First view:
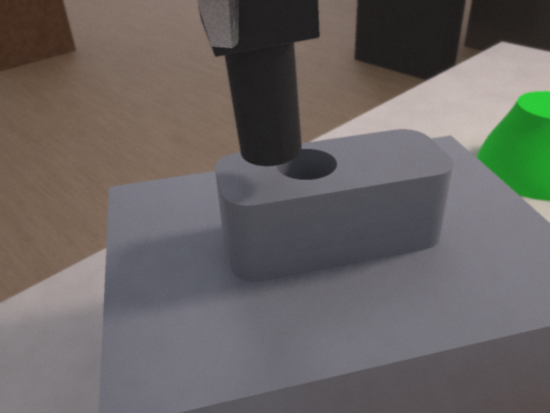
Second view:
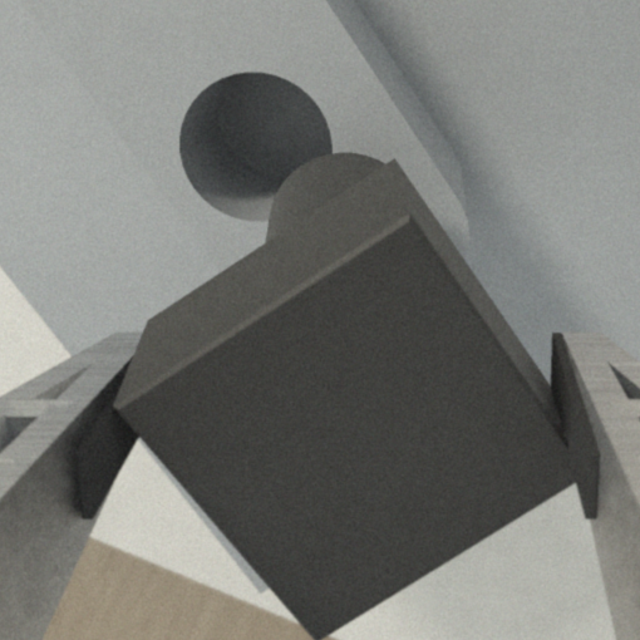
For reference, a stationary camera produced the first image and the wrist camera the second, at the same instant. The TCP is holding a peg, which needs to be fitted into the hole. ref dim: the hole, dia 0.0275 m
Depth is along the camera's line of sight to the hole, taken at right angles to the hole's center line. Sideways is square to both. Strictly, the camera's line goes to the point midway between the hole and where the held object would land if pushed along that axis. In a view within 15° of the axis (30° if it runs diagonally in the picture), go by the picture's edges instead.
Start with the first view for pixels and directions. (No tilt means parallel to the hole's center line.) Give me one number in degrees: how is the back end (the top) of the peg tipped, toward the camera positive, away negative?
+5°

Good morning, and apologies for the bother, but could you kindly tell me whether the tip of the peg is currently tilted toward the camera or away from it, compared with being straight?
Away

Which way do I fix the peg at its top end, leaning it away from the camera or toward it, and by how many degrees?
Away from the camera, 5°

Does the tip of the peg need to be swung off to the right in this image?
No.

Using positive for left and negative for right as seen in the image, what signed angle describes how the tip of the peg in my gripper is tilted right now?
-3°

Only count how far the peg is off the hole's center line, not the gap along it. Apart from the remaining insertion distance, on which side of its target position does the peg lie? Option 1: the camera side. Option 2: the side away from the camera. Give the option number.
1

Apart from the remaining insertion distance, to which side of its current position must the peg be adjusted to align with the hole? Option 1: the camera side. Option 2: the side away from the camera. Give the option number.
2

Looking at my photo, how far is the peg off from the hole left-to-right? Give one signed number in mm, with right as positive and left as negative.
-15.0 mm

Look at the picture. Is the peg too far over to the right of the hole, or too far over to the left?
left
